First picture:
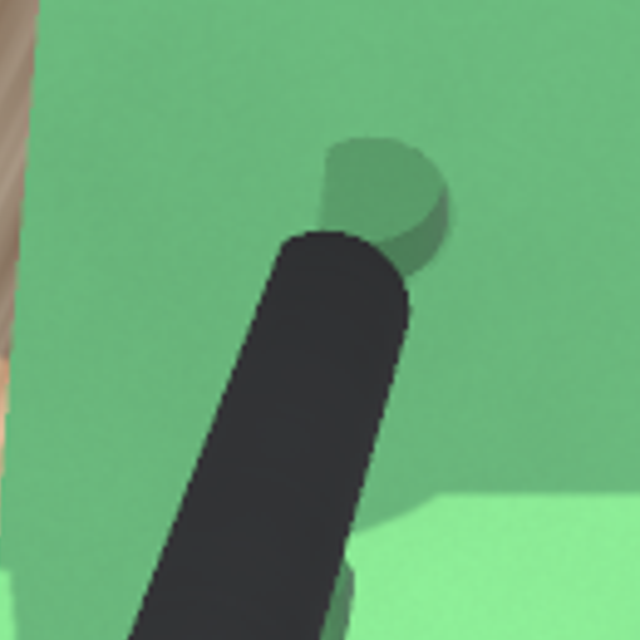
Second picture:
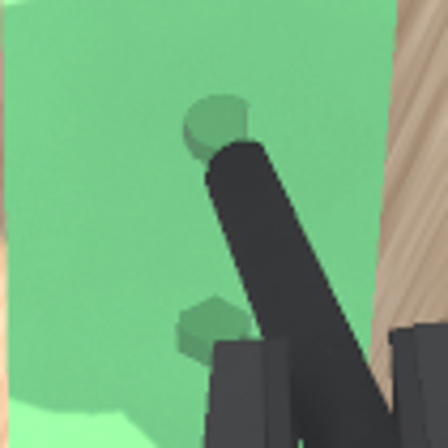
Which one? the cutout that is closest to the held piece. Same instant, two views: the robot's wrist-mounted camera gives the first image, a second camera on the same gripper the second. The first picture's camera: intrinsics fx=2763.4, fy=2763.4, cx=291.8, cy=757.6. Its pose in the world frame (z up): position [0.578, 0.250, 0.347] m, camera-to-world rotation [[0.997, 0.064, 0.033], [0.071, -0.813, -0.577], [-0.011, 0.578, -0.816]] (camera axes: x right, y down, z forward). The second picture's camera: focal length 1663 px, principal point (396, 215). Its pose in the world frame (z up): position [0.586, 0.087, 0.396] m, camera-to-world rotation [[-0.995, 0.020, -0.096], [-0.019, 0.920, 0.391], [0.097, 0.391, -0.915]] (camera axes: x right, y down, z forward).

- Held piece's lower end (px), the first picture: (329, 306)
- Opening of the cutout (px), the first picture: (370, 216)
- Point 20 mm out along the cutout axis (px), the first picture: (373, 349)
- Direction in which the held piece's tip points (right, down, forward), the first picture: [0.16, -0.56, 0.81]
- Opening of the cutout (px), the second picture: (222, 132)
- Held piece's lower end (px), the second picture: (243, 176)
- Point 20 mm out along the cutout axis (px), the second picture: (222, 185)
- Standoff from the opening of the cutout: 15.6 mm
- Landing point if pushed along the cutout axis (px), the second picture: (242, 136)
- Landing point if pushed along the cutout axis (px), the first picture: (329, 206)
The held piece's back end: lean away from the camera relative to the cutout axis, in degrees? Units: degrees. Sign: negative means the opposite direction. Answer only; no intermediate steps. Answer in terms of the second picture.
0
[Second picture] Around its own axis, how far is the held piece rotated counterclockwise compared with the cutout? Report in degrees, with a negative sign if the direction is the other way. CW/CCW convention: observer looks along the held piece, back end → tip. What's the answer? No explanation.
8
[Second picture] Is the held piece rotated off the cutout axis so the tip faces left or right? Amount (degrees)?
8 degrees left
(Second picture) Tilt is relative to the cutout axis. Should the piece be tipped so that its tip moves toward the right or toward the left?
Its tip should move toward the right.
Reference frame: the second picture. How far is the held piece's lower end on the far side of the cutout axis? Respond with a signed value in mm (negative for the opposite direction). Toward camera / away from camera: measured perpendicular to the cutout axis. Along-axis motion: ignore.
0.6
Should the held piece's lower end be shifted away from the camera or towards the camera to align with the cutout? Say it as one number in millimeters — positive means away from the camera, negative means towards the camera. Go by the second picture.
-0.6
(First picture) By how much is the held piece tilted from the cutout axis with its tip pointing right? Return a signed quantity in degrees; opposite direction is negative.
8
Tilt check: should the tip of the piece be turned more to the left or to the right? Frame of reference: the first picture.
left
